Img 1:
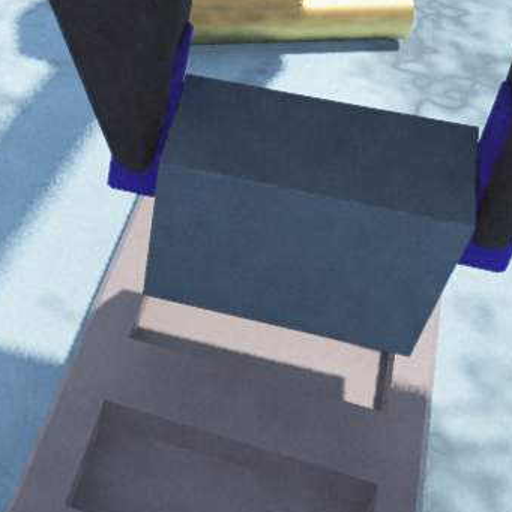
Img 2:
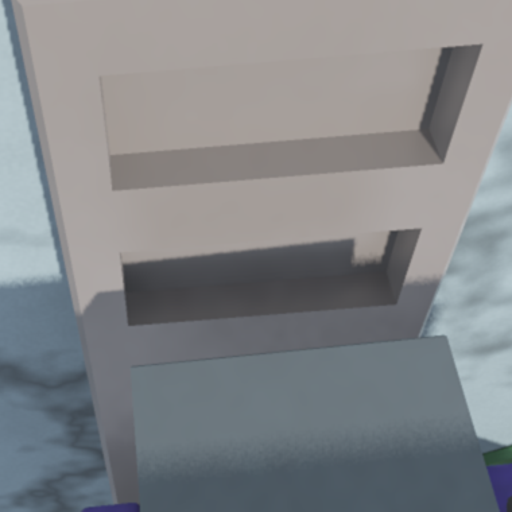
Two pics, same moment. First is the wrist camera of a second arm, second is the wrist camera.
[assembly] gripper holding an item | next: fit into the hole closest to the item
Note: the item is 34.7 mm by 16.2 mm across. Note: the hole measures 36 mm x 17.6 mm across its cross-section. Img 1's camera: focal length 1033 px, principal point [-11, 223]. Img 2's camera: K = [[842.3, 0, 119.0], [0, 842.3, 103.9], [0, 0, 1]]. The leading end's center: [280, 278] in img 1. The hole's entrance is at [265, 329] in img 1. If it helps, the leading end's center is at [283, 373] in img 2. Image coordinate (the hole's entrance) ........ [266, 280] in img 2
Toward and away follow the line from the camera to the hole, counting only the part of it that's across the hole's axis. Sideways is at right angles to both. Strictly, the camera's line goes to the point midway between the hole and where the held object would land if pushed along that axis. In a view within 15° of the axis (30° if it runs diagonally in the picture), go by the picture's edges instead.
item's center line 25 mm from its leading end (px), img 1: [318, 152]
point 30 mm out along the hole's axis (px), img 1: [310, 171]
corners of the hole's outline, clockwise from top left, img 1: [159, 257], [399, 322], [387, 413], [128, 337]
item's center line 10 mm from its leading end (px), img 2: [299, 463]
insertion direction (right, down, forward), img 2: [-0.05, -0.72, 0.69]
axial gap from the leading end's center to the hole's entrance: 11.9 mm
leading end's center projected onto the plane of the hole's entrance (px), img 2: [265, 285]
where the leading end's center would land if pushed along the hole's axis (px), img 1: [263, 336]
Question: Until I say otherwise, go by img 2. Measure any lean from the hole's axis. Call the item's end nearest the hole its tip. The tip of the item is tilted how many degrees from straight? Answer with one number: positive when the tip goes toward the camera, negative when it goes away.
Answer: +8°
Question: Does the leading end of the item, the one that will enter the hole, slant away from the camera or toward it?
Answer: toward
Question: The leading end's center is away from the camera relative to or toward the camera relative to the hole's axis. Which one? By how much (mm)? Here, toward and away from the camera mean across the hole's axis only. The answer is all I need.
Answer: away, 1.3 mm
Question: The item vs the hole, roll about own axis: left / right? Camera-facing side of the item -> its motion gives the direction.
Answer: left
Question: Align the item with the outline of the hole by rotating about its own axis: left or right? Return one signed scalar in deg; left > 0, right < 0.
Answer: -3
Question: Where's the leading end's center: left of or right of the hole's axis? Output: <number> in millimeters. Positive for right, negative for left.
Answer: -0.2
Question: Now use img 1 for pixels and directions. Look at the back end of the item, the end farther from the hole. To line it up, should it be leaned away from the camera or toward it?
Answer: Away
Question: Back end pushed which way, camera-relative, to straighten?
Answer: Away from the camera.
